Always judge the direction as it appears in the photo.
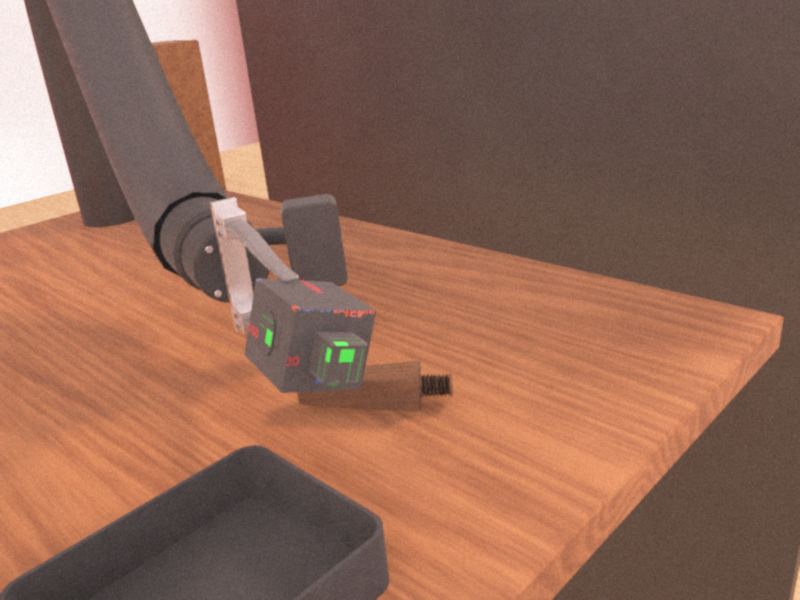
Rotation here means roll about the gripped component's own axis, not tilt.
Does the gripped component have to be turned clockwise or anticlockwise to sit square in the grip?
anticlockwise

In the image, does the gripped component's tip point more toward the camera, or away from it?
toward

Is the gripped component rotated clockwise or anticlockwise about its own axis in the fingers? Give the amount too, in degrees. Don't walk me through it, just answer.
clockwise, 19.1°
